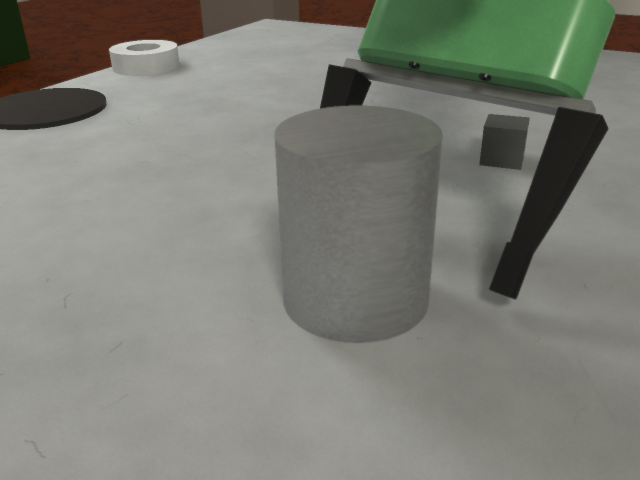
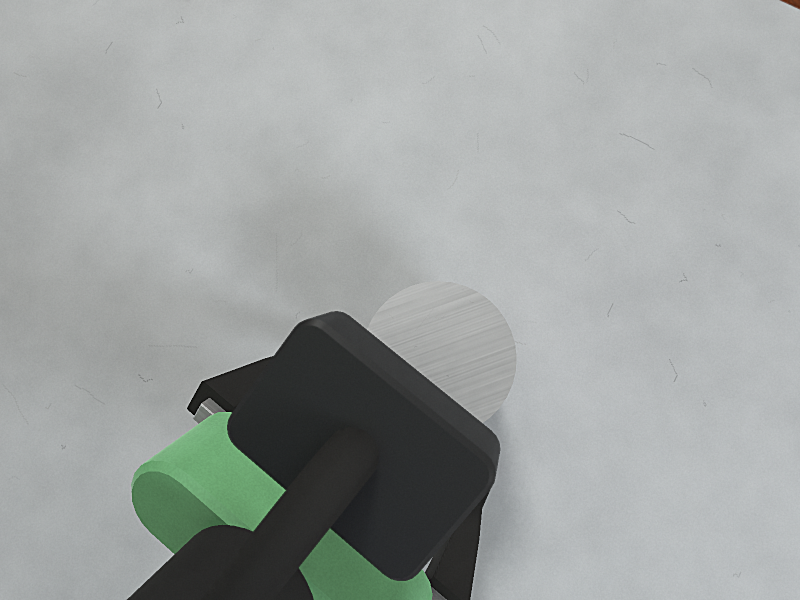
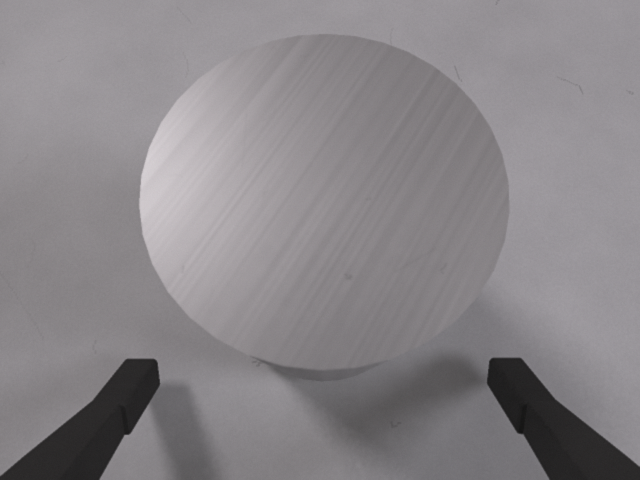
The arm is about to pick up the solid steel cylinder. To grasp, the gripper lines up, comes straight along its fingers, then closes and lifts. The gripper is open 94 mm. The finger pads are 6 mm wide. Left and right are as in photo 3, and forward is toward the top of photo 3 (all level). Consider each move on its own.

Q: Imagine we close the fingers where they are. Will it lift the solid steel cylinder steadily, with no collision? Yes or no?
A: No

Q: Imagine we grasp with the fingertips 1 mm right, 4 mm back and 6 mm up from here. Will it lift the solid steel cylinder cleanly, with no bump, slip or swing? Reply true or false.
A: false

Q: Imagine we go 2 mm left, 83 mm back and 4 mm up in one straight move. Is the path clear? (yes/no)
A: yes

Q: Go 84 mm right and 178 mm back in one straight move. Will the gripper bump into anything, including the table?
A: Yes.

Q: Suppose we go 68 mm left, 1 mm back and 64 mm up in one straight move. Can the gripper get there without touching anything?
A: No
